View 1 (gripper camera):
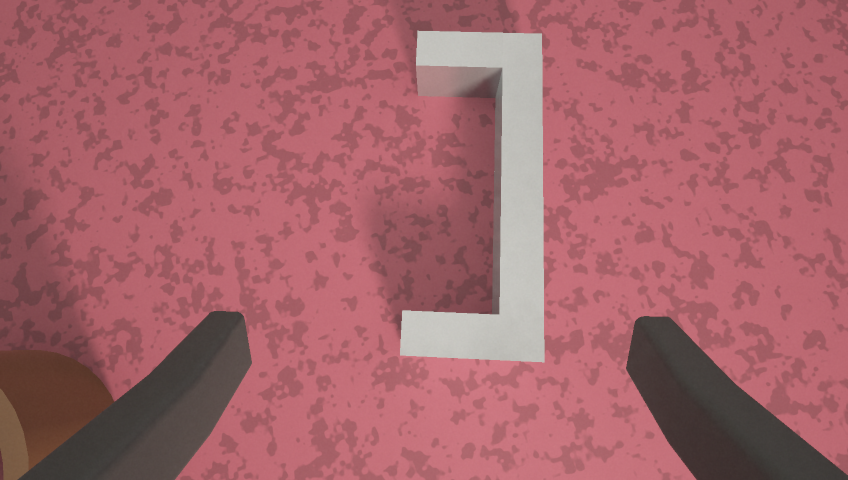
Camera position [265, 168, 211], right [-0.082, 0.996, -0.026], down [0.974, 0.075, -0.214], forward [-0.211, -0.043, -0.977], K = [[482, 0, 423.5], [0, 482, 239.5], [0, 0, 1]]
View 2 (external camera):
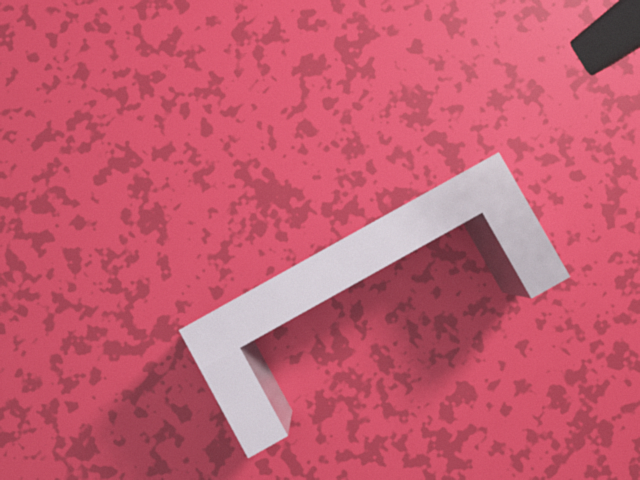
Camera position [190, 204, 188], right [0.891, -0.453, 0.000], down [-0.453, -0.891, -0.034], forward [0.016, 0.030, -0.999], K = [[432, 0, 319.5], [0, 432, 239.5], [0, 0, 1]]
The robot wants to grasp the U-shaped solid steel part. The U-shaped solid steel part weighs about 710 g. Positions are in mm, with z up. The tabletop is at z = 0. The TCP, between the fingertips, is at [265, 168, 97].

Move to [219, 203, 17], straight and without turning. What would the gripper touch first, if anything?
Nothing

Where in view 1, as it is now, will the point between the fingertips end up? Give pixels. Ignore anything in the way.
[532, 237]

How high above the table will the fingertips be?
17 mm

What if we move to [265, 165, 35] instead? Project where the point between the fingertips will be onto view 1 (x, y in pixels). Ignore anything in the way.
[429, 343]

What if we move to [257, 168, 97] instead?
[439, 309]
